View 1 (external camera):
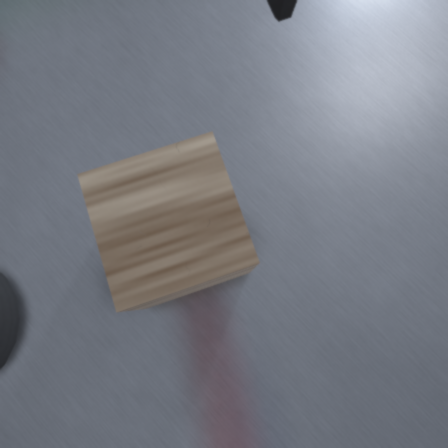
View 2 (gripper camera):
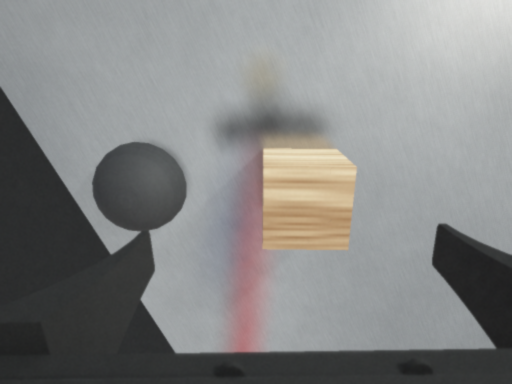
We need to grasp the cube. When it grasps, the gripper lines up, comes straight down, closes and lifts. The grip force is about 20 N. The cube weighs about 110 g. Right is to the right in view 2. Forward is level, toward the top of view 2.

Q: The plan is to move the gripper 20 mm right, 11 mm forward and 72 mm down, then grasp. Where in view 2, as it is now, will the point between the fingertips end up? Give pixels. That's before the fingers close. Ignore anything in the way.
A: [315, 172]

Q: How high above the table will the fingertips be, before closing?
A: 65 mm

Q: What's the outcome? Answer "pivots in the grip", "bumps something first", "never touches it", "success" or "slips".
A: never touches it

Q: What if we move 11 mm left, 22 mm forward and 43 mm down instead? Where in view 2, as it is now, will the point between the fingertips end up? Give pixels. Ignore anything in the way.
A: [262, 165]

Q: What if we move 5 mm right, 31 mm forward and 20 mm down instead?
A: [301, 156]

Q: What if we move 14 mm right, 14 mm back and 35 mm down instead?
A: [312, 240]

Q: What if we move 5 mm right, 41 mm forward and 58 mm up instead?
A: [353, 193]

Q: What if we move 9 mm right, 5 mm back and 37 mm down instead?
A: [303, 220]

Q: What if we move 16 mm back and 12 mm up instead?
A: [293, 300]

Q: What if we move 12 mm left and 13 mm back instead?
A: [260, 275]

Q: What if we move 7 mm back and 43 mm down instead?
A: [284, 219]
